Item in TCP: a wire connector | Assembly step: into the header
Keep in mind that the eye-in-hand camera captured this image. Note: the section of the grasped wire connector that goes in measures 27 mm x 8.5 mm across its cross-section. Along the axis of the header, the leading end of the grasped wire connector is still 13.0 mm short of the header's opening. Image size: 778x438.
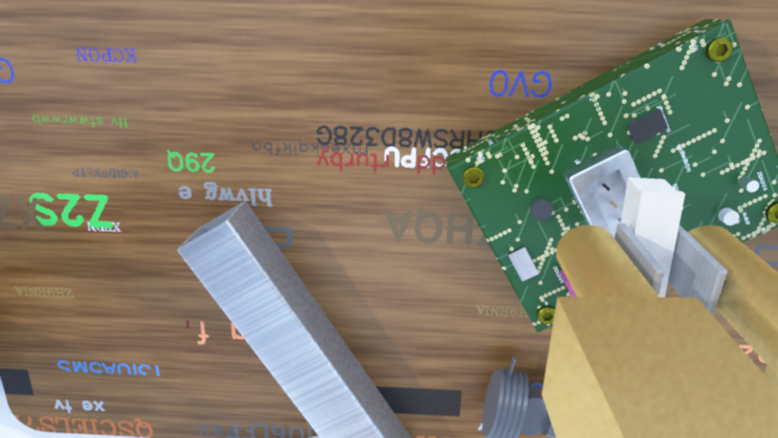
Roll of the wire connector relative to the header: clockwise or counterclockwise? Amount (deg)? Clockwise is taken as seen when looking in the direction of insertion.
Clockwise, 30°
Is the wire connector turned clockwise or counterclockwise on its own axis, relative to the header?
Clockwise
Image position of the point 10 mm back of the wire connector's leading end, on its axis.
[646, 243]
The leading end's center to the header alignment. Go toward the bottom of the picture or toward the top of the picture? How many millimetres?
Down, 1.8 mm
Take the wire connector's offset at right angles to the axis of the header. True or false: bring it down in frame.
True
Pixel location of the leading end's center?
[637, 228]
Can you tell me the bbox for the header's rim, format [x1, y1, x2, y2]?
[588, 169, 655, 263]
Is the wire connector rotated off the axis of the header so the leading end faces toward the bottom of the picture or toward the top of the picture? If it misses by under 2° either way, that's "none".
none
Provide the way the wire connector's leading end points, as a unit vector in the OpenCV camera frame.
[0.18, -0.33, 0.92]
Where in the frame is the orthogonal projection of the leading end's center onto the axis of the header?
[640, 235]
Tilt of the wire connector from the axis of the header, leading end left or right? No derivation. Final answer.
Right
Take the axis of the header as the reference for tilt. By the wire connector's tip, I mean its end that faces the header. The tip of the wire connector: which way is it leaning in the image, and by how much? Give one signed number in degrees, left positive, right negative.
-8°
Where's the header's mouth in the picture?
[622, 217]
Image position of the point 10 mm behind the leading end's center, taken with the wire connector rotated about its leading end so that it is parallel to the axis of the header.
[652, 243]
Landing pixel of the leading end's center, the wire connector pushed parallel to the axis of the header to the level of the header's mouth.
[619, 211]
